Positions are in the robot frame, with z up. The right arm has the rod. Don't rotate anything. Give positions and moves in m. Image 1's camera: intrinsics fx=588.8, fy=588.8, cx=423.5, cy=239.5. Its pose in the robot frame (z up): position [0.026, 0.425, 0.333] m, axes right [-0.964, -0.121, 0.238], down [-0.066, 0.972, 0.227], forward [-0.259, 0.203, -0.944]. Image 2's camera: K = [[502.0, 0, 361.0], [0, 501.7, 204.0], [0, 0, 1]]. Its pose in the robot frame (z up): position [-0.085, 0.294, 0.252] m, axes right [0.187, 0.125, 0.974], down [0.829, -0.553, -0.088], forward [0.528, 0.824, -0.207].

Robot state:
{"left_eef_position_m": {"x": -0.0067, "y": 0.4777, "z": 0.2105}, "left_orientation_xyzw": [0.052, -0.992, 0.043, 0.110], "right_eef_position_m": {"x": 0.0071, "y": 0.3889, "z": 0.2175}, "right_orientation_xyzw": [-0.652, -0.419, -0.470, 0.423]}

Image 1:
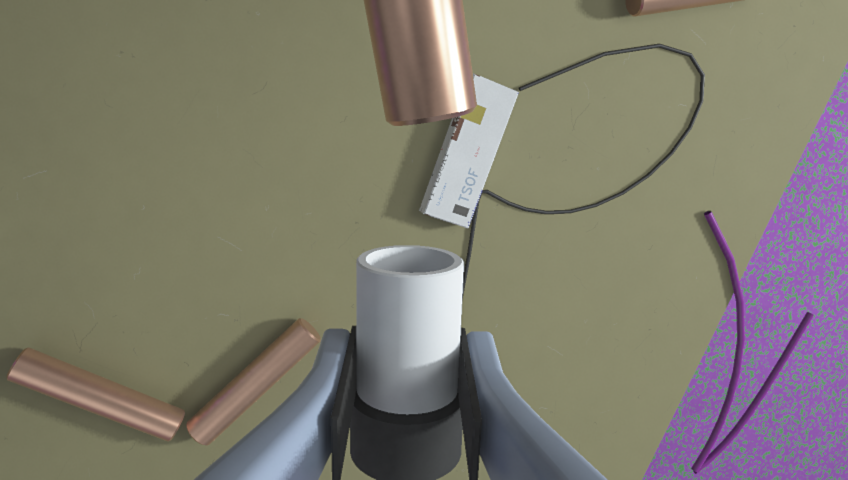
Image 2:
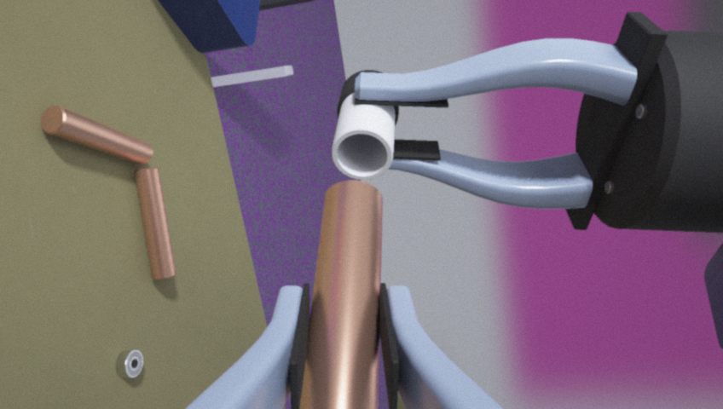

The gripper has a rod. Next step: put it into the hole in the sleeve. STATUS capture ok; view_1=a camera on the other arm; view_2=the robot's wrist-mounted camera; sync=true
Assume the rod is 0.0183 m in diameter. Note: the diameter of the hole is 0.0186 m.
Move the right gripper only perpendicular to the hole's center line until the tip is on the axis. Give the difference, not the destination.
{"x": 0.0037, "y": 0.0004, "z": -0.0004}
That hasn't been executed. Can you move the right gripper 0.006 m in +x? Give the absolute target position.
{"x": 0.0131, "y": 0.3889, "z": 0.2175}
